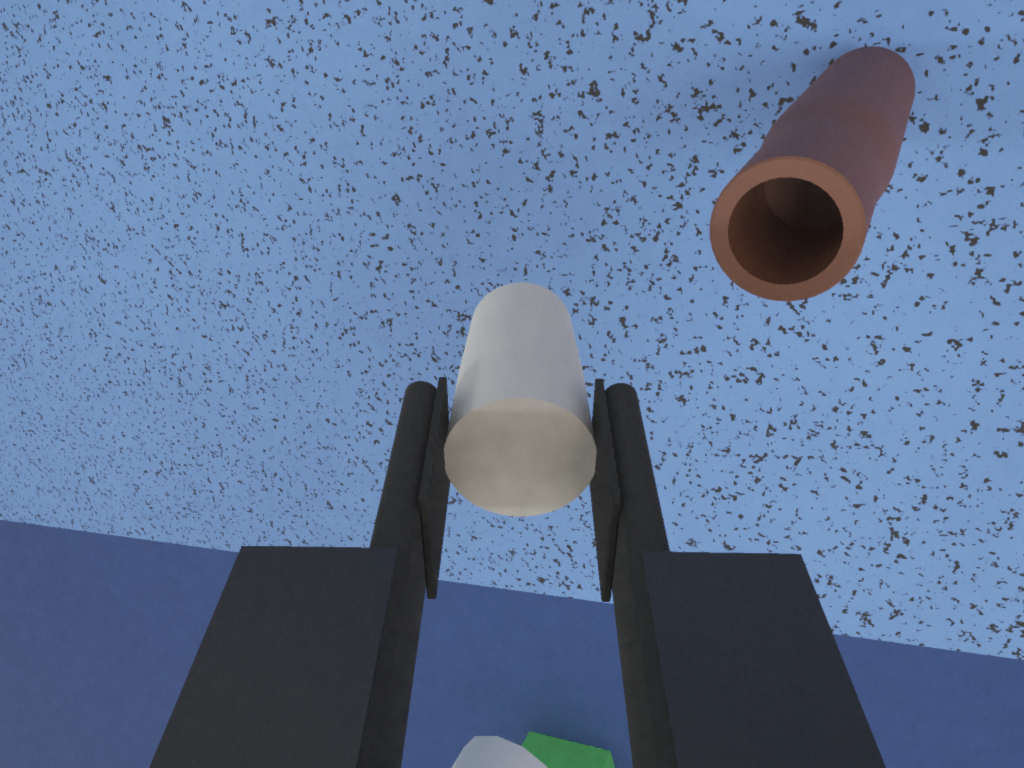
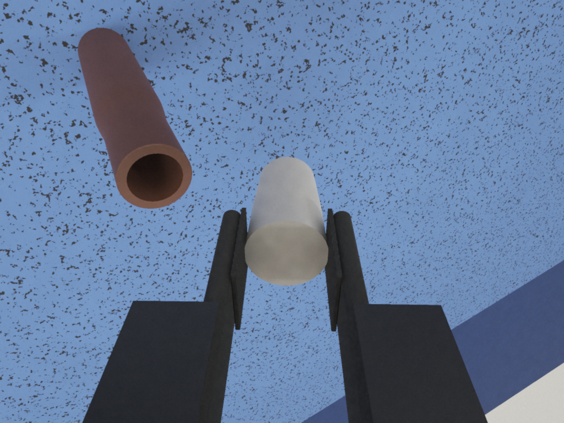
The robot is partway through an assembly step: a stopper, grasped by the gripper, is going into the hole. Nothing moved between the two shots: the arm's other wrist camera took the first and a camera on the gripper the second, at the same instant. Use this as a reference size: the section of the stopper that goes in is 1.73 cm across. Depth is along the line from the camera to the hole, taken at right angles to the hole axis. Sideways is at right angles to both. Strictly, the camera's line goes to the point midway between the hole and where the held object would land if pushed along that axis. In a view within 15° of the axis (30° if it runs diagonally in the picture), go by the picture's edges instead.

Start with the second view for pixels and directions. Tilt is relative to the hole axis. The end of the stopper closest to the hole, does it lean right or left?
It leans right.
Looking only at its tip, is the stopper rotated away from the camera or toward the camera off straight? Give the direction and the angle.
Away from the camera, 13°
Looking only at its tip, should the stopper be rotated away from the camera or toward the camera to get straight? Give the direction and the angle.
Toward the camera, 13°
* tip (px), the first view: (521, 327)
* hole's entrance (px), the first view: (783, 232)
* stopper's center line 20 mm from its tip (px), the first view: (520, 403)
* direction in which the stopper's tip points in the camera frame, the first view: [0.02, -0.57, 0.82]
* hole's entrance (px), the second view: (155, 178)
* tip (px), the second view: (287, 181)
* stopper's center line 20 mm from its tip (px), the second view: (286, 223)
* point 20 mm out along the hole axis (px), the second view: (169, 212)
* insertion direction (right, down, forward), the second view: [-0.41, -0.56, 0.72]
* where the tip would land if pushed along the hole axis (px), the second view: (245, 131)
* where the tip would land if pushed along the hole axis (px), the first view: (598, 258)
